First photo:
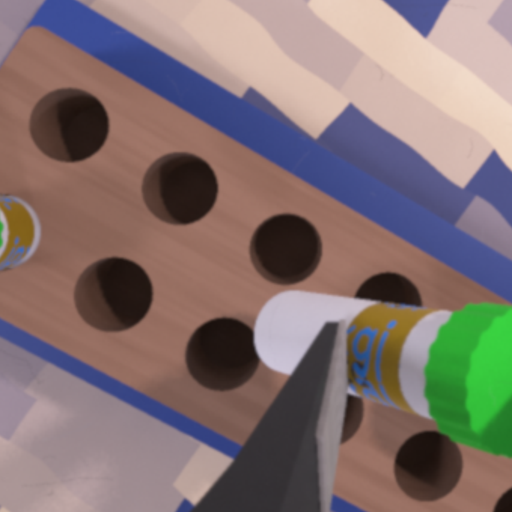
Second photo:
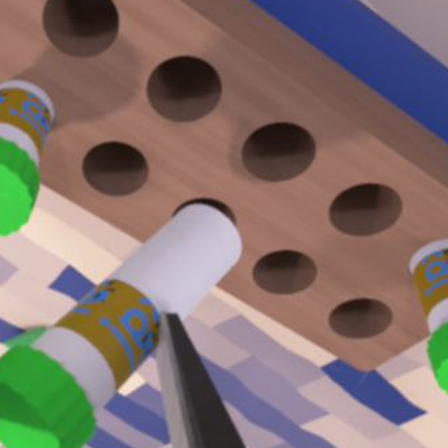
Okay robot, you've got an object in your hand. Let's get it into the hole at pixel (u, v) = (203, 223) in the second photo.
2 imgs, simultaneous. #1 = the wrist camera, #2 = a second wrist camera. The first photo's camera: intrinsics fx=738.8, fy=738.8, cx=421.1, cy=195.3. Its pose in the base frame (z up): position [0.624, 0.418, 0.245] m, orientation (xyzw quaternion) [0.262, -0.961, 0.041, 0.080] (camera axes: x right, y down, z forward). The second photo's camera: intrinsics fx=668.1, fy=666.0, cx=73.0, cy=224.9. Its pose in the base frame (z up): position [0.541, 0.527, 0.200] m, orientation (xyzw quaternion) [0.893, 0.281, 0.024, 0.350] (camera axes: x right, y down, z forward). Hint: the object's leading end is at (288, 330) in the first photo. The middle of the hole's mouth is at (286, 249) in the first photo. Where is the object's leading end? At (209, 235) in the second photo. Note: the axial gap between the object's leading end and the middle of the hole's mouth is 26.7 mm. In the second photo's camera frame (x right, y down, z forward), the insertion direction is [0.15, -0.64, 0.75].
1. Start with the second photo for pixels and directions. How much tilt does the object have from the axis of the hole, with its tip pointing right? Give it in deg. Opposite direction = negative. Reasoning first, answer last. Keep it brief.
Tip at (209, 235)
50 mm back along its center line: (88, 354)
If it were straight, that would be at (209, 398)
The difference has a component of 122.3 px left
At about 4.93 px/mm, that's 122.3 / 4.93 = 24.8 mm
Its tail end leans asin(24.8 / 50) = 30° that way, so its tip points right
Final answer: 30

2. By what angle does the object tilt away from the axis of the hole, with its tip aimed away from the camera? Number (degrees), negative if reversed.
5

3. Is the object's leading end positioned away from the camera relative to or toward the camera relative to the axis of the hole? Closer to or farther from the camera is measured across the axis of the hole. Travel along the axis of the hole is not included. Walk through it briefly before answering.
Tip at (209, 235), hole at (203, 223)
Gap along the axis ≈ 26.7 mm
Pushed straight in, it lands at (209, 174)
Its miss has a component of 48.9 px toward the camera
Scale that way ≈ 2.7 px/mm
Offset = 48.9 / 2.7 = 18.1 mm
Final answer: toward
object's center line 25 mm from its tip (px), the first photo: (349, 344)
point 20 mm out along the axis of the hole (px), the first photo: (285, 251)
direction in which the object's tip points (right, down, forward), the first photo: [-0.65, 0.03, 0.76]
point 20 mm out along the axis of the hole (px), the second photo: (202, 268)
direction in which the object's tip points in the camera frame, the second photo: [0.63, -0.49, 0.60]
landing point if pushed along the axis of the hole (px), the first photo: (288, 316)

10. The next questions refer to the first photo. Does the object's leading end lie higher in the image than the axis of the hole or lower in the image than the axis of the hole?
lower

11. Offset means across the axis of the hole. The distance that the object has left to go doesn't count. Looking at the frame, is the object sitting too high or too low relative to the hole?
Too low
